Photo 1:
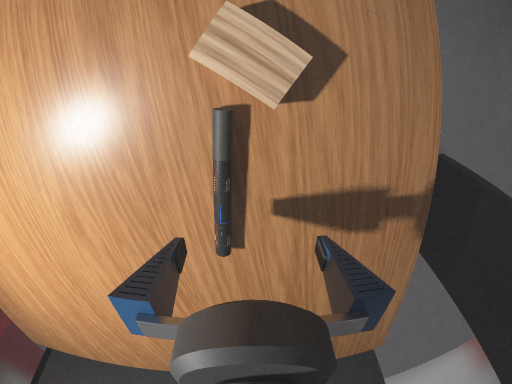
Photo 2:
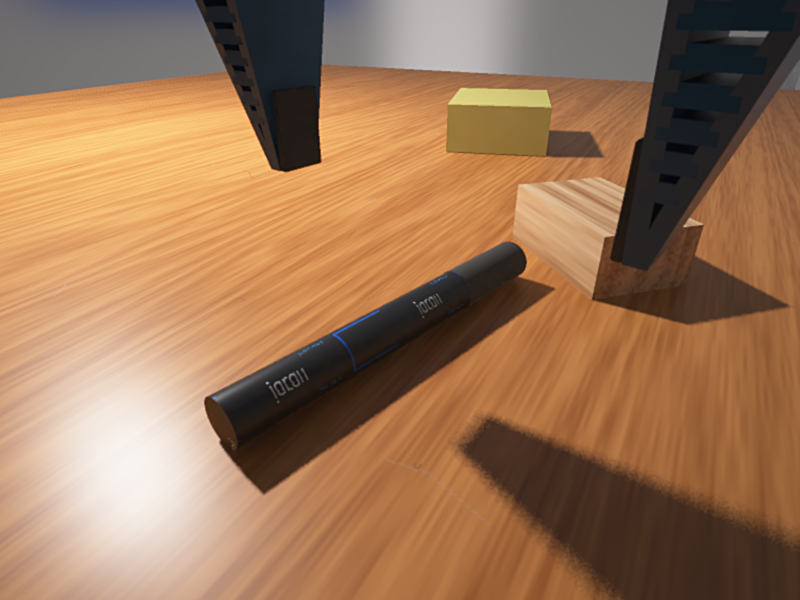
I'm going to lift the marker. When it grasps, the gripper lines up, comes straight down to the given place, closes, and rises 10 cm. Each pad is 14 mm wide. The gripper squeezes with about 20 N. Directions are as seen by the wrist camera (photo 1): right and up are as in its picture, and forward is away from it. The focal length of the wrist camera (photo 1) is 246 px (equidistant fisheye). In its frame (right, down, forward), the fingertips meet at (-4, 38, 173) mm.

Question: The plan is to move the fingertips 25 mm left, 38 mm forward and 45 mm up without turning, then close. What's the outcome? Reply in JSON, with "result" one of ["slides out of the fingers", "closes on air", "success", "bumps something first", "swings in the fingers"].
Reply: {"result": "success"}
